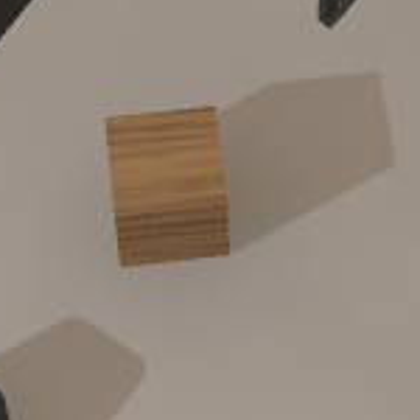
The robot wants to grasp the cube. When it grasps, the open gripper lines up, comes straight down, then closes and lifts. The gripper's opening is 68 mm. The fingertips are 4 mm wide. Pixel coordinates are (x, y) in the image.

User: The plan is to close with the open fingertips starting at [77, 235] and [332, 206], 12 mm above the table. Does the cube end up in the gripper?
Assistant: Yes.
